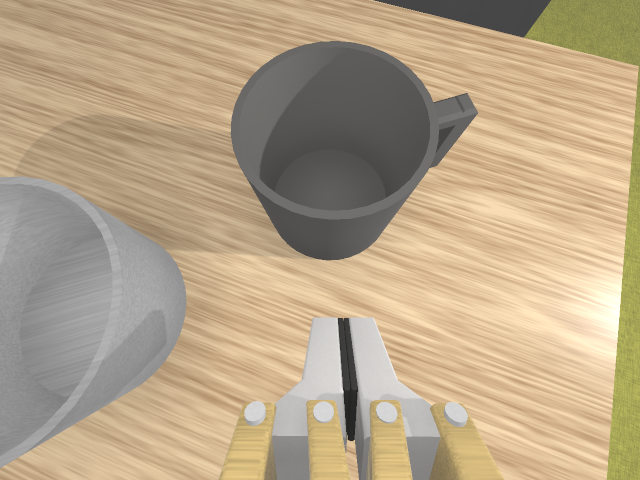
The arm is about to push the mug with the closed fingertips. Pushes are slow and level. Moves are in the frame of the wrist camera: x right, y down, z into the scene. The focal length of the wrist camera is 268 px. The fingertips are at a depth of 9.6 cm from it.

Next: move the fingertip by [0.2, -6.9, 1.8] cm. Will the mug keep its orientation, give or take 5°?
Yes

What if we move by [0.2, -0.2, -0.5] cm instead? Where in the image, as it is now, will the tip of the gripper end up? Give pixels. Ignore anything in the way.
[350, 340]

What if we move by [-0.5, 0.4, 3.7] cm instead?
[326, 321]
